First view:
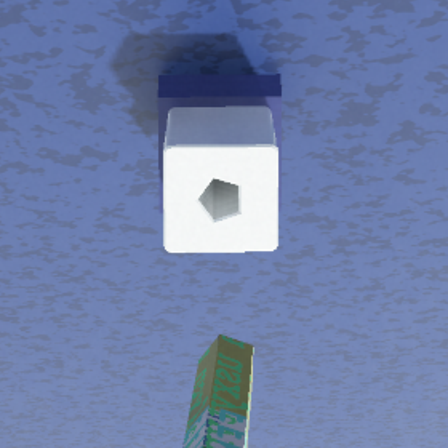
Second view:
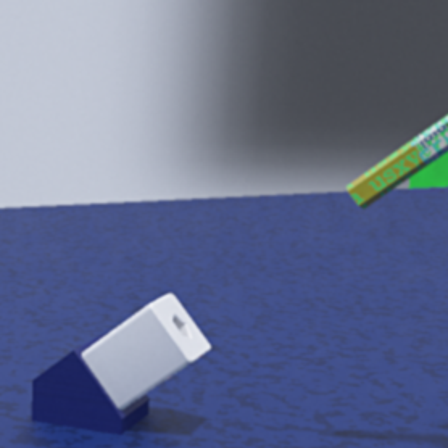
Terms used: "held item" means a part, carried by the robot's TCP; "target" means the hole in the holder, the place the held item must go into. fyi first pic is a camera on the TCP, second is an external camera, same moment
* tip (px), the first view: (228,361)
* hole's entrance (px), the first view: (220,199)
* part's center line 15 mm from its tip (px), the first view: (220,425)
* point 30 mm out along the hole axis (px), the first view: (222,272)
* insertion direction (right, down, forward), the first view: [-0.04, -0.16, 0.99]
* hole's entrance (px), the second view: (181,326)
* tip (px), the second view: (354,198)
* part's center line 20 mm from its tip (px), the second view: (431,145)
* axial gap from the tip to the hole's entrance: 5.3 cm
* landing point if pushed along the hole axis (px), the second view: (177,322)
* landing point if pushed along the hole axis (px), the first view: (224,207)
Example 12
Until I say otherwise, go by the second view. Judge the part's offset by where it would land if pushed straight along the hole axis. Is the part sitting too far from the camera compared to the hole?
No
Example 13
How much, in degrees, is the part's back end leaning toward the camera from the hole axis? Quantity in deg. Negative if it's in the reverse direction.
-4
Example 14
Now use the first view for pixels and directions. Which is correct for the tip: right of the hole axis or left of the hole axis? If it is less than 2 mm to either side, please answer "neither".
neither
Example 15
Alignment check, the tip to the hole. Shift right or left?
left
